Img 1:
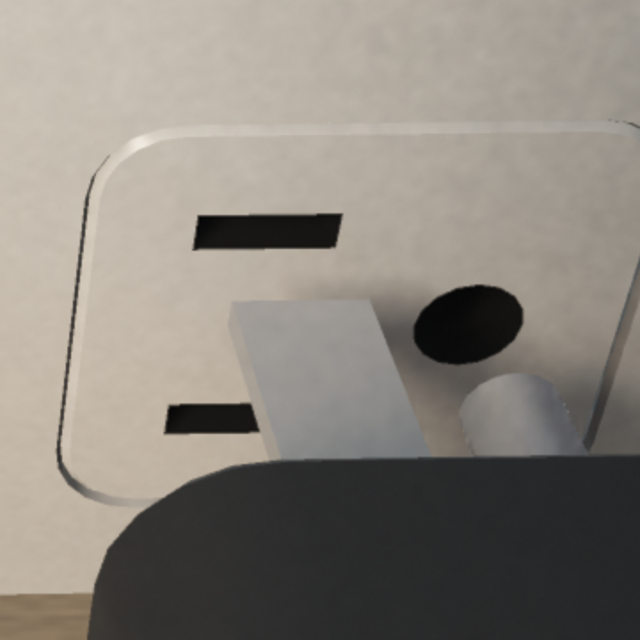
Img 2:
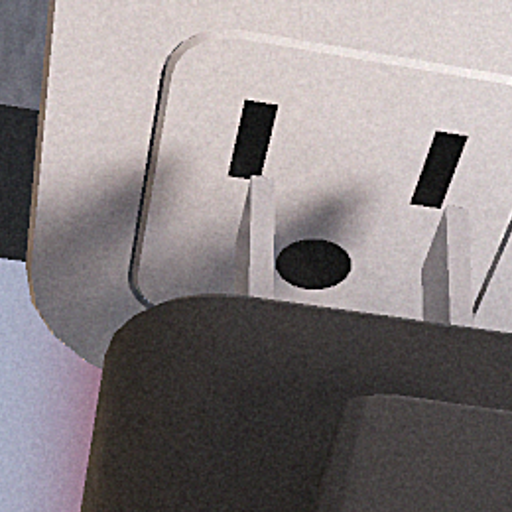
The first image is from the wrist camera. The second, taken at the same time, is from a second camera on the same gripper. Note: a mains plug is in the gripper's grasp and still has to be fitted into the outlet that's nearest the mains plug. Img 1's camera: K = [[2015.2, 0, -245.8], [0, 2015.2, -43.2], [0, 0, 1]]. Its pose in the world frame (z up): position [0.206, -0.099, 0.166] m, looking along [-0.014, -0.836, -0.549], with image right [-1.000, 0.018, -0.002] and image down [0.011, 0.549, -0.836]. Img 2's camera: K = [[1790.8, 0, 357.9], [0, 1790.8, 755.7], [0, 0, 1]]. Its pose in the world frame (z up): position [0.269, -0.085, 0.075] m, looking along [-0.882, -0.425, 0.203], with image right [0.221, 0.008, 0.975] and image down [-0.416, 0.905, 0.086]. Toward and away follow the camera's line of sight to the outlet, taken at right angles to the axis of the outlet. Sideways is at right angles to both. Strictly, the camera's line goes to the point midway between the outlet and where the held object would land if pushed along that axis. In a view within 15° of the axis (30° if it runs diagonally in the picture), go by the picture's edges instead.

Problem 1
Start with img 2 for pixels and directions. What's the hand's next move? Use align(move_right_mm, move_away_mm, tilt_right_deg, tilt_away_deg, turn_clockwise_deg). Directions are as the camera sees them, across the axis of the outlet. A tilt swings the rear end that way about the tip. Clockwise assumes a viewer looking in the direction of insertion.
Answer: align(-0.2, -0.1, 0, 0, 0)
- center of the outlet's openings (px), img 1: x=351, y=327
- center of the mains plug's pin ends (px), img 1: x=383, y=403
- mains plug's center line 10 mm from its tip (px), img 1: x=447, y=571
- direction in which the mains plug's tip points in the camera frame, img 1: [-0.02, -0.55, 0.84]
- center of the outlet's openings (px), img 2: x=330, y=208
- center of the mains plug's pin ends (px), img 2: x=334, y=272
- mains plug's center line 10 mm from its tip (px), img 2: x=334, y=392
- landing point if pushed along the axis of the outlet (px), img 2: x=334, y=209
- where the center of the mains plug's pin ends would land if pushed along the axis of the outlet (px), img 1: x=353, y=323
